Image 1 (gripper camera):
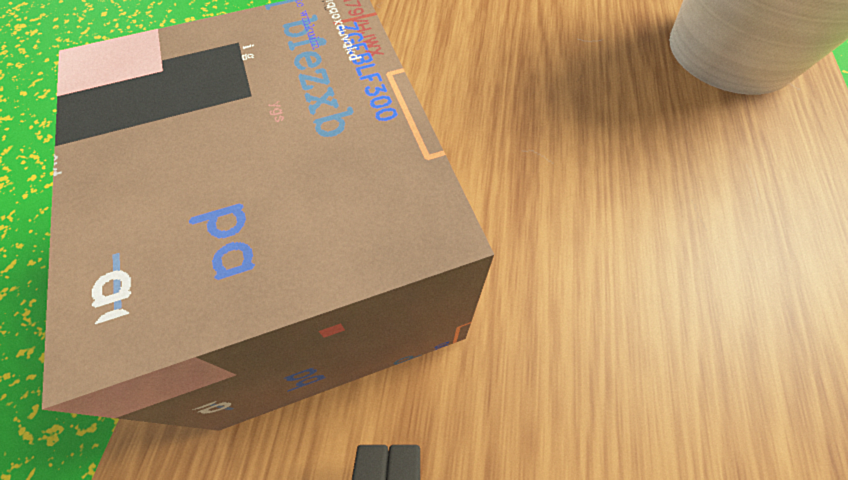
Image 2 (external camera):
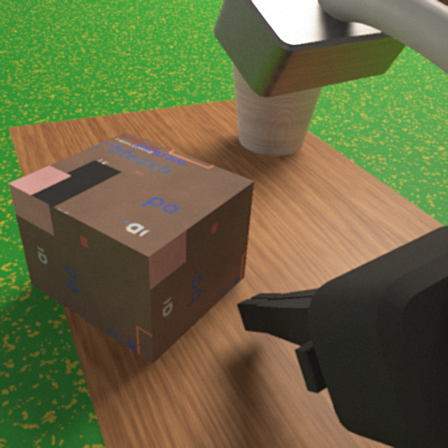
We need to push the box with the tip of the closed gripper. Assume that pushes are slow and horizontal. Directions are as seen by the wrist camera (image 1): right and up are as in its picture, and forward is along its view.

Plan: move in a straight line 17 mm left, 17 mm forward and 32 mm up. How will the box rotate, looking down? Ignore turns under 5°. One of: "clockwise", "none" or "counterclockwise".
none
